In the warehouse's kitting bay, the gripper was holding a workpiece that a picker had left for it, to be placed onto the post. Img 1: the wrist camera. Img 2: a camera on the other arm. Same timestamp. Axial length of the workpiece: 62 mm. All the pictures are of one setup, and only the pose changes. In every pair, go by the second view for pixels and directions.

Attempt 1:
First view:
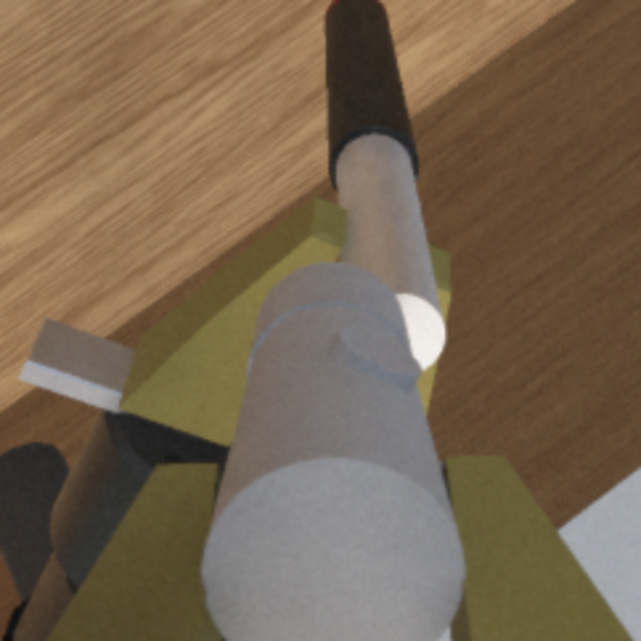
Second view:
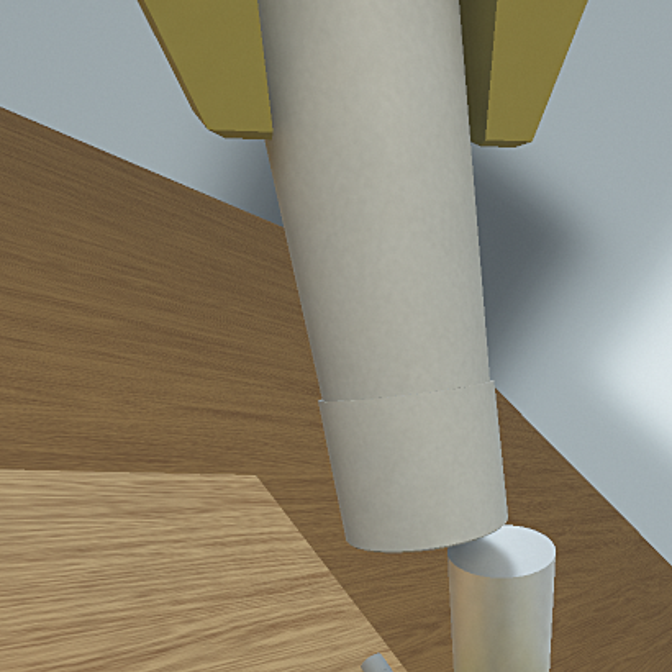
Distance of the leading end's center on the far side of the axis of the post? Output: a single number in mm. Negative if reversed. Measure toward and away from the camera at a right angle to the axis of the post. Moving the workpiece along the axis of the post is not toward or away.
0
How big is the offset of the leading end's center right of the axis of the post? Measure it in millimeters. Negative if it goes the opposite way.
-10
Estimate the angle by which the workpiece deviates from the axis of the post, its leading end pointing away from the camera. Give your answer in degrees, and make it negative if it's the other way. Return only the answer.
-11.9
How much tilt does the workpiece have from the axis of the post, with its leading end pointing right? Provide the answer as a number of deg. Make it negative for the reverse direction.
+5.1
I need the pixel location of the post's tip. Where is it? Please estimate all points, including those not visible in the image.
(501, 549)
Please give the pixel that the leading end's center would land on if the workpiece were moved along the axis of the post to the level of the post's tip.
(429, 553)
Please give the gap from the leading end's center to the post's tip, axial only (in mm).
4 mm

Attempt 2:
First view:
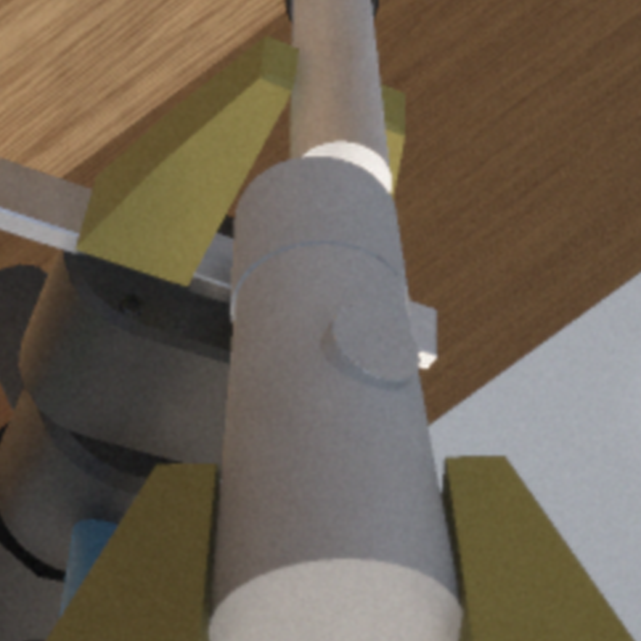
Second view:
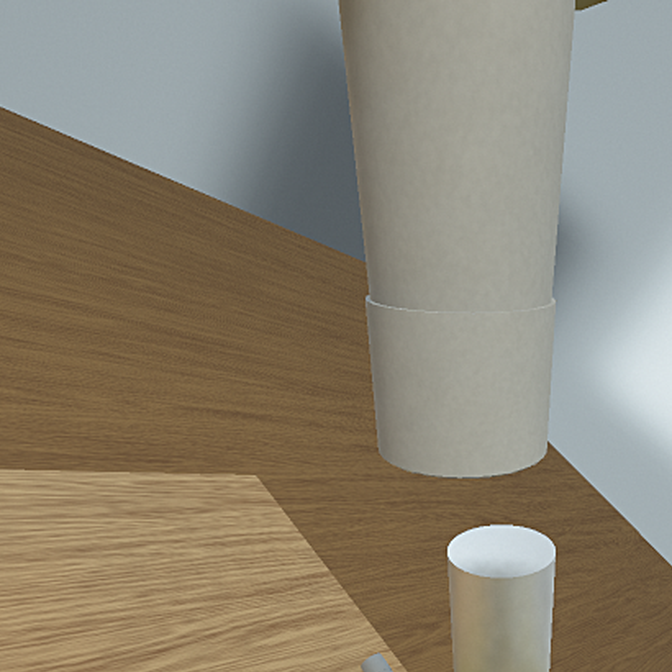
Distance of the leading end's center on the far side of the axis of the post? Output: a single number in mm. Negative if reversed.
+2
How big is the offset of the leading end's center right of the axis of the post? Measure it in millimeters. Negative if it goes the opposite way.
-5
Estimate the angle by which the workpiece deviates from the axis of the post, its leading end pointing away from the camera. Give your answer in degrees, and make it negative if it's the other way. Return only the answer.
-0.5
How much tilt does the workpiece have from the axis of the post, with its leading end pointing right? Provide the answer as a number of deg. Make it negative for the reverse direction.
-1.2
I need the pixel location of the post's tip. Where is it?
(501, 549)
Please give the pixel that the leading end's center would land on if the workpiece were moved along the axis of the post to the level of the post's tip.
(466, 542)
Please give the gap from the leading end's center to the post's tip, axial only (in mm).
14 mm

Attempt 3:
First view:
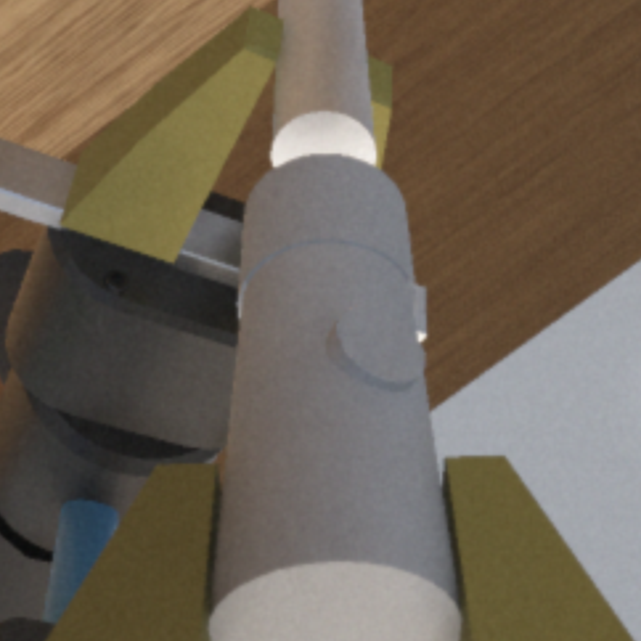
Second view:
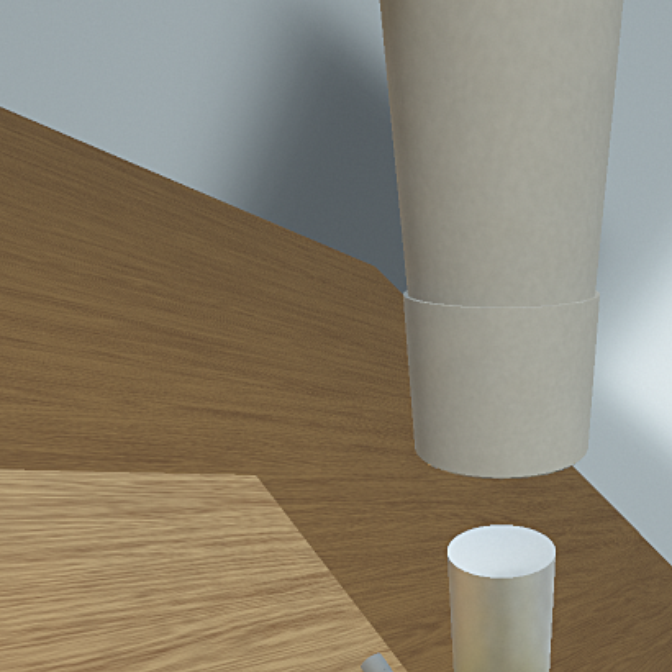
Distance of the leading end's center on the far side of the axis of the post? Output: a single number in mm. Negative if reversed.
0
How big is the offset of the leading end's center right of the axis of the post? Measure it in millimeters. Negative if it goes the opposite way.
0
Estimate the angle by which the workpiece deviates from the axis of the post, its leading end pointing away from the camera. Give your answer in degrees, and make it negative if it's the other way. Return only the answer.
0.0
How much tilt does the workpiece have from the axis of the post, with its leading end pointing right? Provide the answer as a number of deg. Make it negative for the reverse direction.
0.0
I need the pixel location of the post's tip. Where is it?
(501, 549)
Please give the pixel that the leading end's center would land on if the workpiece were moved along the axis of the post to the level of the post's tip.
(501, 549)
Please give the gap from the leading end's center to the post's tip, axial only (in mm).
15 mm

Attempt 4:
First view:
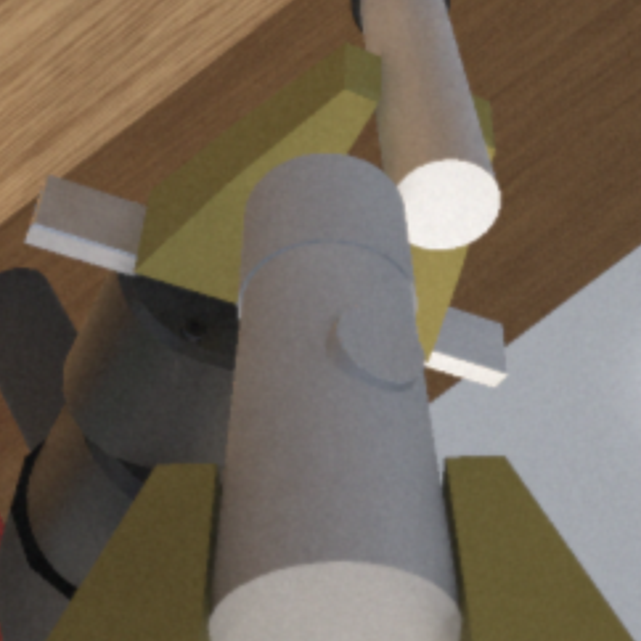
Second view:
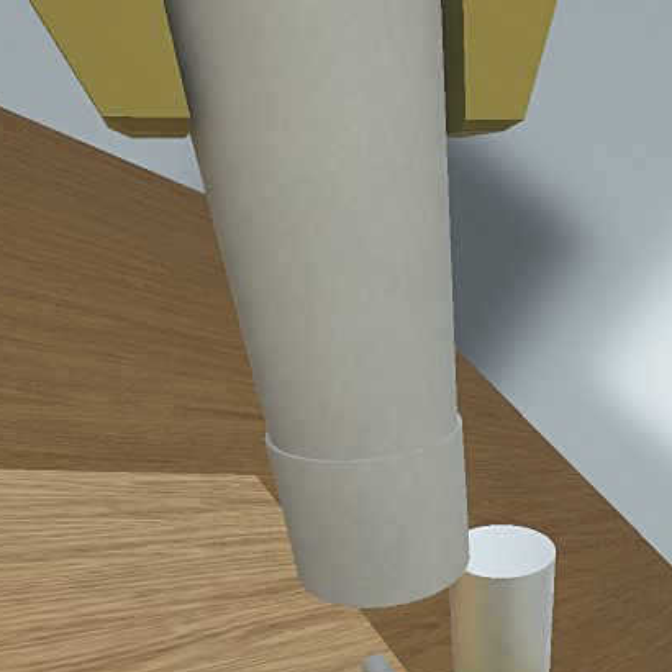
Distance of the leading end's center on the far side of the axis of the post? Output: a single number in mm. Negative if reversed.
-6
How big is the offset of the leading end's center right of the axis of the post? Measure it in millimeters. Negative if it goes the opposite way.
-16
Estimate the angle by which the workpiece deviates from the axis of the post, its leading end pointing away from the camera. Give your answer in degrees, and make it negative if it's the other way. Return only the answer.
+0.6
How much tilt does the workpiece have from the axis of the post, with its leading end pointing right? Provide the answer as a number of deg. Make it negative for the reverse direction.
+1.4
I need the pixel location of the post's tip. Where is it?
(501, 549)
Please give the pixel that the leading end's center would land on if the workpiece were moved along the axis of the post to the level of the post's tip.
(387, 575)
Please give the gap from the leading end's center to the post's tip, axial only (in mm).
2 mm

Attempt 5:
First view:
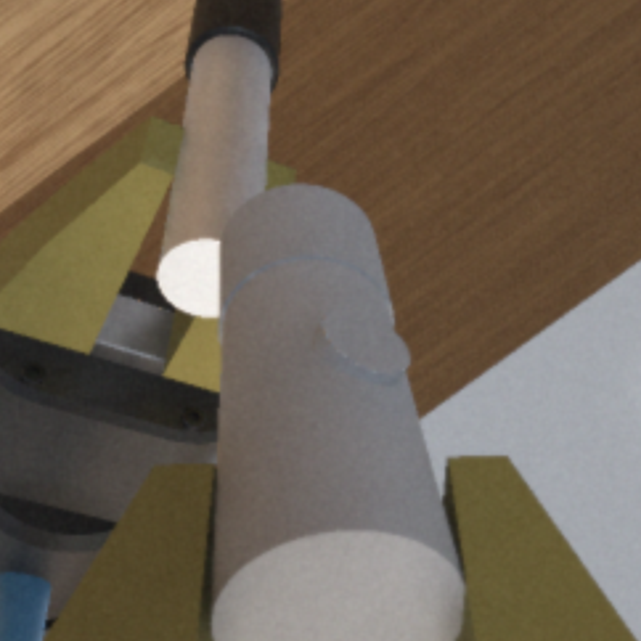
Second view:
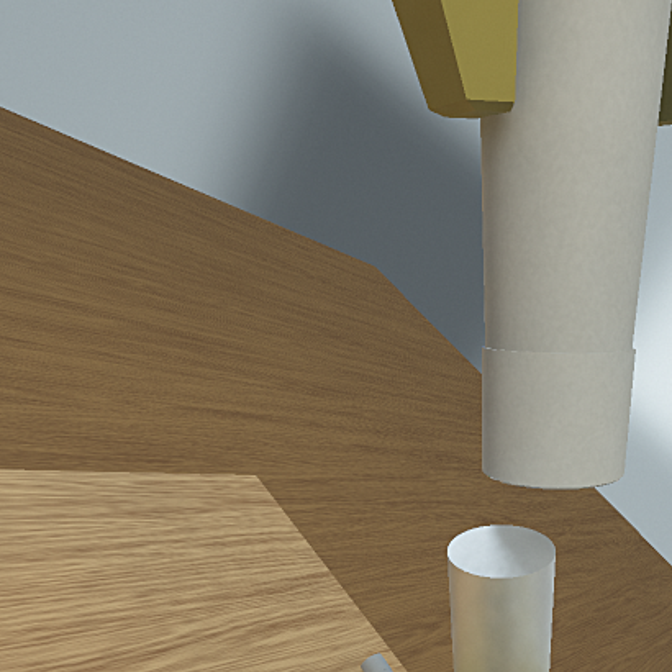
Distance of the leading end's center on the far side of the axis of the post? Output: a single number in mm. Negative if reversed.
+15
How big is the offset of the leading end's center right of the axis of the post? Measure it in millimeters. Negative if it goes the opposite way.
+7
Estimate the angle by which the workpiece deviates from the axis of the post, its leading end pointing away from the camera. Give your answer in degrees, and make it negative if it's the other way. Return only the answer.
-8.3
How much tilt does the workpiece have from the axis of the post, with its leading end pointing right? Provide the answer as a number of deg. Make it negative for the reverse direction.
-0.2
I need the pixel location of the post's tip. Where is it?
(501, 549)
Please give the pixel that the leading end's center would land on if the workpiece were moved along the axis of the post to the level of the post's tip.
(550, 505)
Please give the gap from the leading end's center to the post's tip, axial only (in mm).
6 mm

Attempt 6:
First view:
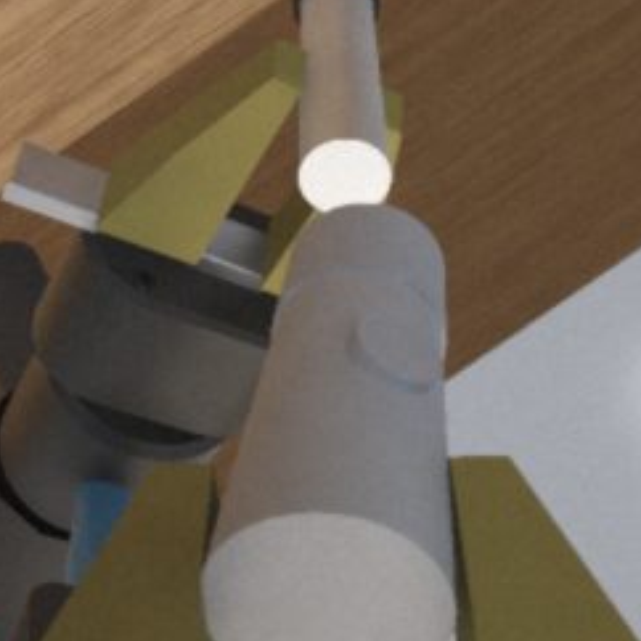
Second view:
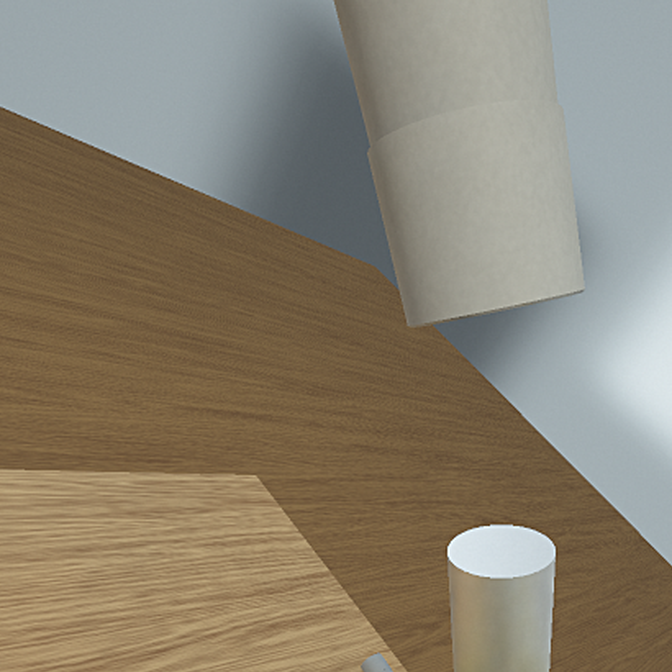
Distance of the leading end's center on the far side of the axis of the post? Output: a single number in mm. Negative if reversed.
+6
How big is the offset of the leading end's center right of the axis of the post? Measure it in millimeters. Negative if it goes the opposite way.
-1
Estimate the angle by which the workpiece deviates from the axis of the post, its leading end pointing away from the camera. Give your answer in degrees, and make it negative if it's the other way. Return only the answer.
-7.4
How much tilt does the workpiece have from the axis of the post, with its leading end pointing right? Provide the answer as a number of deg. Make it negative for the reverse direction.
+10.7
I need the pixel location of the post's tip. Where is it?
(501, 549)
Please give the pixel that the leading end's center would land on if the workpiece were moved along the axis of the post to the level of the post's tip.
(496, 530)
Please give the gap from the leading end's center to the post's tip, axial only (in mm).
31 mm
